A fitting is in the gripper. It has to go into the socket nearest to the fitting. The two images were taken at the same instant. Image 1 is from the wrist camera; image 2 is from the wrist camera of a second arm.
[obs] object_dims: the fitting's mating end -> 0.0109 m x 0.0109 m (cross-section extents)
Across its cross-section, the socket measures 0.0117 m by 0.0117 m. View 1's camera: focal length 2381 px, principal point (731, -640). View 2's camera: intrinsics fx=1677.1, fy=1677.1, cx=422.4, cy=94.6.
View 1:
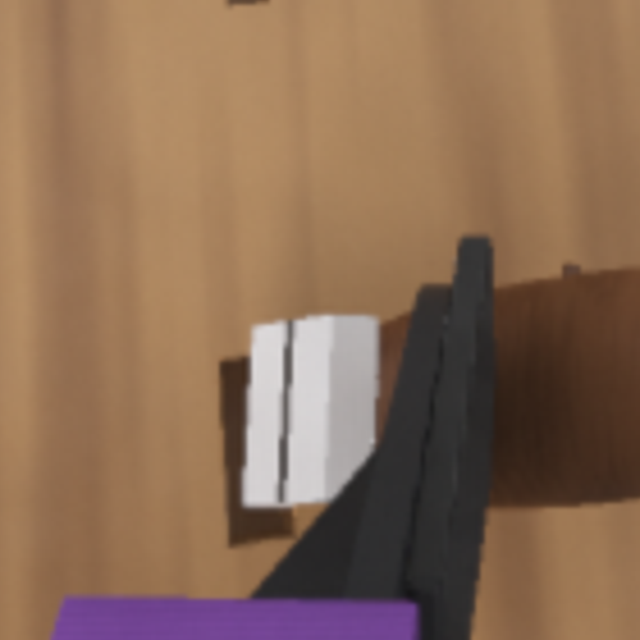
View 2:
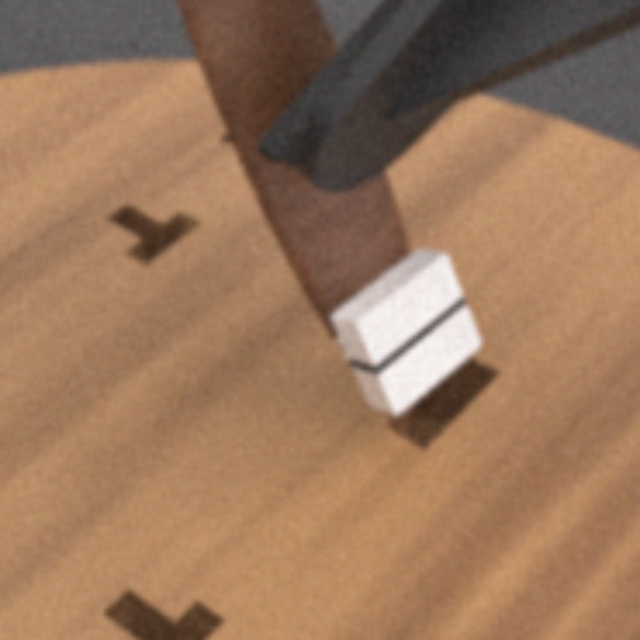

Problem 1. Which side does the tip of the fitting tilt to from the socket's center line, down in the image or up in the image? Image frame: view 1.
down
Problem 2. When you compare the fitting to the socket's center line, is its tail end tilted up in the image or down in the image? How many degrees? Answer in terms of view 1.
up, 4.3°
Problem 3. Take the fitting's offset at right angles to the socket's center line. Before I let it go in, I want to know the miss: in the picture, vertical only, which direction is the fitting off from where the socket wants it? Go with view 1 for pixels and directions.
Up
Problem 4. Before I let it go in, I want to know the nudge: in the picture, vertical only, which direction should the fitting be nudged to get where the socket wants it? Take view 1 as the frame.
Down
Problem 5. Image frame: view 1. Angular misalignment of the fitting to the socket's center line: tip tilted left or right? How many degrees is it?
left, 25.9°
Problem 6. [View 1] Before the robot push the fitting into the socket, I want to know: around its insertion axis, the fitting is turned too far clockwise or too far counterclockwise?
Too far clockwise
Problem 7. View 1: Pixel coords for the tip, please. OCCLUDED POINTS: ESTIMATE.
(313, 415)
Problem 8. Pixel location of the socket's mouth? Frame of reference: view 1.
(310, 438)
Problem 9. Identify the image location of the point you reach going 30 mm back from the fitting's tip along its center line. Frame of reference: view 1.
(592, 385)
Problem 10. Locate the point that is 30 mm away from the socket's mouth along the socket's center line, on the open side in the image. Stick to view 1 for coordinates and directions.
(378, 458)
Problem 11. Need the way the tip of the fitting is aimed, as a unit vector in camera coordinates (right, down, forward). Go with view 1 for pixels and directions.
[-0.68, 0.35, 0.65]
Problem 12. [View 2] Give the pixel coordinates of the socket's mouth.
(411, 379)
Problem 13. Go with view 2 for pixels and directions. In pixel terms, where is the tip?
(401, 369)
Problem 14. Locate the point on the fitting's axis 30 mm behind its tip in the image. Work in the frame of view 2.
(279, 77)
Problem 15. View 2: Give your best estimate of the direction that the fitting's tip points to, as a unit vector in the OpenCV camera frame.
[0.34, 0.88, 0.34]
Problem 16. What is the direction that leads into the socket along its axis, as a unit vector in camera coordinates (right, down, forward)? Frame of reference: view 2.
[-0.03, 0.80, 0.60]
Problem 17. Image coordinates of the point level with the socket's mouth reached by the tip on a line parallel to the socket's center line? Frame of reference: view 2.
(401, 389)
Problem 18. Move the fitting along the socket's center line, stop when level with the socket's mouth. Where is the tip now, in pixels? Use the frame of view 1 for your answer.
(308, 414)
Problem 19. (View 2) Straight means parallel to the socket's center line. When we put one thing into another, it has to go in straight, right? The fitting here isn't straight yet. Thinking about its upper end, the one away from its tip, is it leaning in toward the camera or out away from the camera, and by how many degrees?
Out away from the camera, 15.3 degrees.
